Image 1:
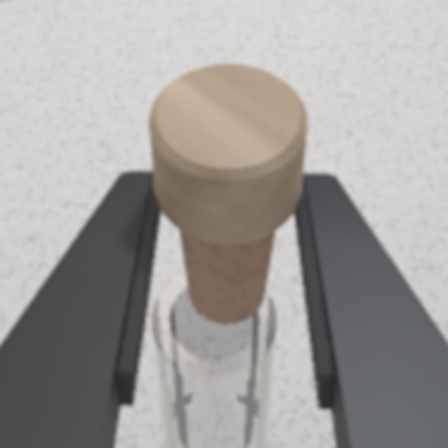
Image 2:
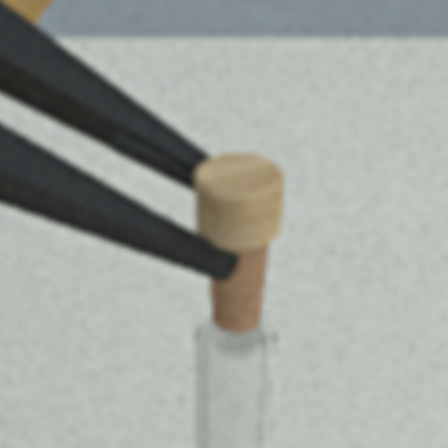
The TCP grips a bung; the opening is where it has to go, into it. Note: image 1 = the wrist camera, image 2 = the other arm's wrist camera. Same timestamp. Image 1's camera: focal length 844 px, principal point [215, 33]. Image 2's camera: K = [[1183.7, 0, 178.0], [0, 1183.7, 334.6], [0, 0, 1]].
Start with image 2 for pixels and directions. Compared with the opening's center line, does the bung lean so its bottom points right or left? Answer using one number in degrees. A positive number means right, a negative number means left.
0

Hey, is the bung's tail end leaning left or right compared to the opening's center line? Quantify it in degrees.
0°

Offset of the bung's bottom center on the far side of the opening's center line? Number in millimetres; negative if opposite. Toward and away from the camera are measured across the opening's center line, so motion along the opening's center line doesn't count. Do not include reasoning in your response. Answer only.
-2.1

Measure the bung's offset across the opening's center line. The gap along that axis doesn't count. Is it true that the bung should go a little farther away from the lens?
Yes

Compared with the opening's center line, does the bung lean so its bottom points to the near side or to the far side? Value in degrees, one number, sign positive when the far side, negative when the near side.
0
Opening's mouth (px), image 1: [214, 317]
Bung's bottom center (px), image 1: [226, 289]
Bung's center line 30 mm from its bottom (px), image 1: [228, 164]
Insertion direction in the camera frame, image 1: [0.00, 0.75, 0.66]
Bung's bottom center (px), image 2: [236, 317]
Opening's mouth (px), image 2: [235, 335]
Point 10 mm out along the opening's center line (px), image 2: [236, 302]
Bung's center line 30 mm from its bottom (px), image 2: [238, 210]
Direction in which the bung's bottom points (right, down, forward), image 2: [0.01, 0.78, 0.62]
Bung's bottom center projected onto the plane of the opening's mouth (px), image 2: [236, 340]
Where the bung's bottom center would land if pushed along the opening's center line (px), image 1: [226, 313]
